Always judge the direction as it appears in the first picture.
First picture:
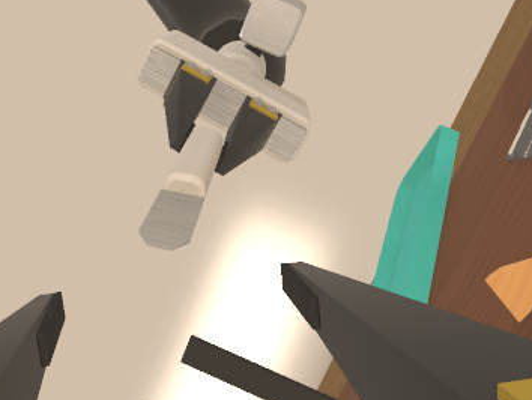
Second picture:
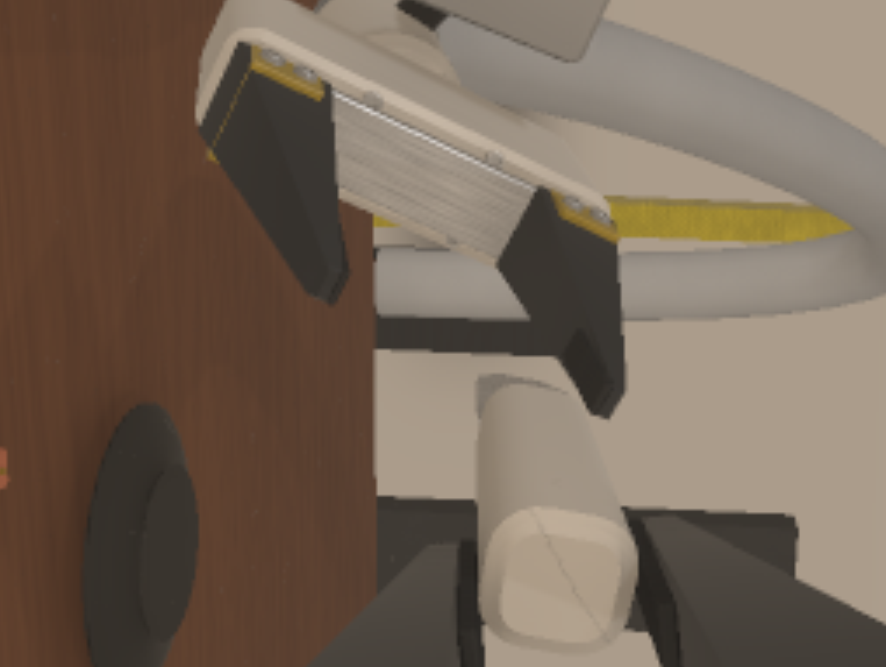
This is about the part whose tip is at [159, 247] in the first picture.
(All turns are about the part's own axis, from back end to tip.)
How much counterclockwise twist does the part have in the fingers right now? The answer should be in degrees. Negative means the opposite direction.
18
